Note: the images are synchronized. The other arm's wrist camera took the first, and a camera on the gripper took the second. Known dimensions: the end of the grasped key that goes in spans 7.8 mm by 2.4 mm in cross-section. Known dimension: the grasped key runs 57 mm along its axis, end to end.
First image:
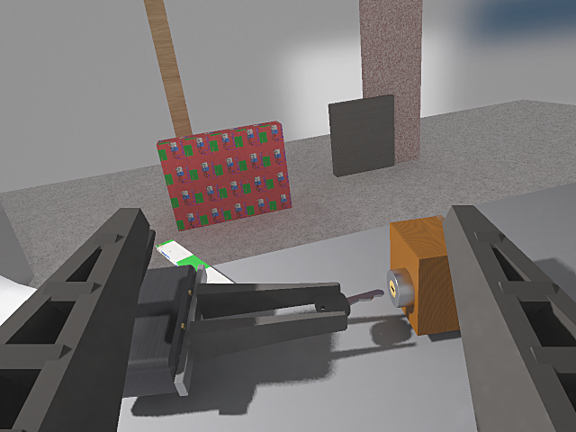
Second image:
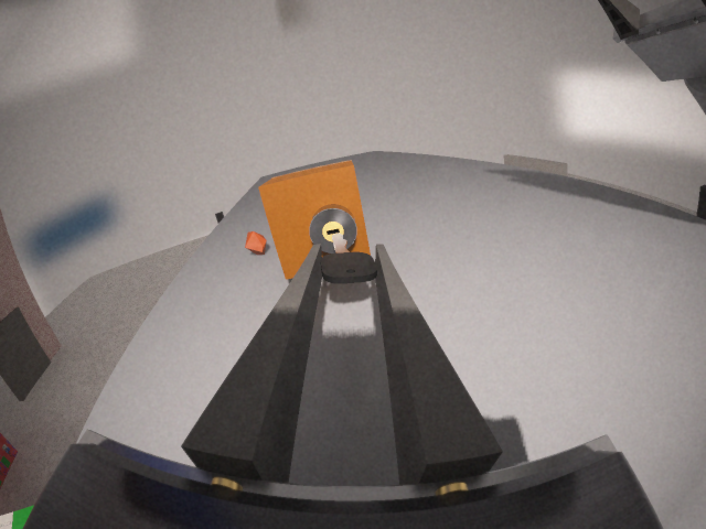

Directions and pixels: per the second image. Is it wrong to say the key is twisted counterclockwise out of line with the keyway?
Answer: Yes
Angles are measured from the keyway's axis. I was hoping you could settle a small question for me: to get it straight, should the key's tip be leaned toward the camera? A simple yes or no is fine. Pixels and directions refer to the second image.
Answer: No
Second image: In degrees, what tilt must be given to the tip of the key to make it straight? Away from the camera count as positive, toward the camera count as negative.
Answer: +2°
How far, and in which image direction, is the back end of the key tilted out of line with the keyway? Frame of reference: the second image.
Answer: 7° to the right
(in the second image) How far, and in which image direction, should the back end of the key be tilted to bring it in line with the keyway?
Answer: 7° to the left
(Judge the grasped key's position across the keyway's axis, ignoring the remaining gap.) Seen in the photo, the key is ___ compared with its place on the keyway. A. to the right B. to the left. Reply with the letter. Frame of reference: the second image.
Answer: A
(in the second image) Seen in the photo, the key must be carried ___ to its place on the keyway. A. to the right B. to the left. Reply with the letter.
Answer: B
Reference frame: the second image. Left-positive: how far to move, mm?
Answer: 3.0 mm
